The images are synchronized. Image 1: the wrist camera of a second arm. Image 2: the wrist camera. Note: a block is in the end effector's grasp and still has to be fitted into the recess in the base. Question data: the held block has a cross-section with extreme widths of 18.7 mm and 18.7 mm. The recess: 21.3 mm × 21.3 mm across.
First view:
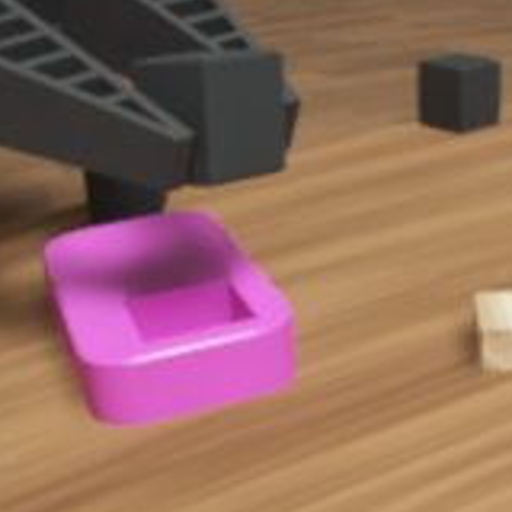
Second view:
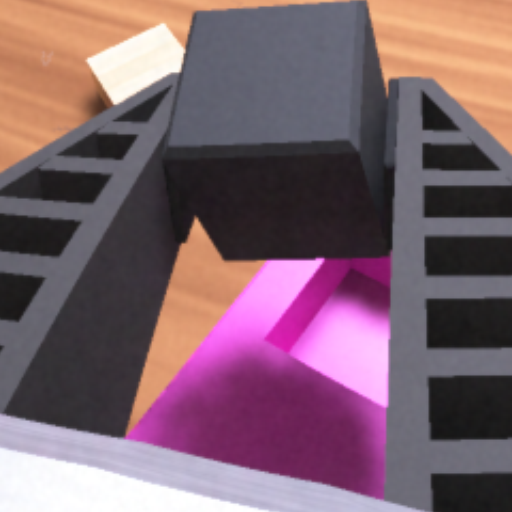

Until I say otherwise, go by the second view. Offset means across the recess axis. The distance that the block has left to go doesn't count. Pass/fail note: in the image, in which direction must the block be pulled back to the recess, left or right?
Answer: Right
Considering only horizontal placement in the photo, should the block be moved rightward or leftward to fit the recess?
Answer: It should be moved rightward.
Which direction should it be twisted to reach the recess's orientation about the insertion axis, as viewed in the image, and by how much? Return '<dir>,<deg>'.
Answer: clockwise,29
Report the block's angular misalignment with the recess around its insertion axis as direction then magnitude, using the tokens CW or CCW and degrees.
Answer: CCW 29
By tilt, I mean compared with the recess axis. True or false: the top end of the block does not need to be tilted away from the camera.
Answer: False
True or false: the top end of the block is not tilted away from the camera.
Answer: True
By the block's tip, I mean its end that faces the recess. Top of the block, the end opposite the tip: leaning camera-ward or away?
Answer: Camera-ward
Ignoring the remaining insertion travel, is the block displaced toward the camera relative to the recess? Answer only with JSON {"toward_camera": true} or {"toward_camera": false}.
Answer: {"toward_camera": false}
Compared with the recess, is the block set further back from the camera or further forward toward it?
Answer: Further back
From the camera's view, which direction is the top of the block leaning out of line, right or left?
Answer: Left
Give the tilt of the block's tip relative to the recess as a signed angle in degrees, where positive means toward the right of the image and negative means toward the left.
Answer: +7°
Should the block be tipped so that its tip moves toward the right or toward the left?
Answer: Its tip should move toward the left.
